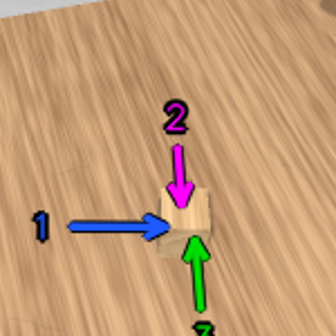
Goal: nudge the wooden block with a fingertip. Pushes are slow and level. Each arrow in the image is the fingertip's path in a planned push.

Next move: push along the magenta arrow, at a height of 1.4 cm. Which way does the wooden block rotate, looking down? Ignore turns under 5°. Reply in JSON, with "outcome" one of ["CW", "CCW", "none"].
{"outcome": "none"}
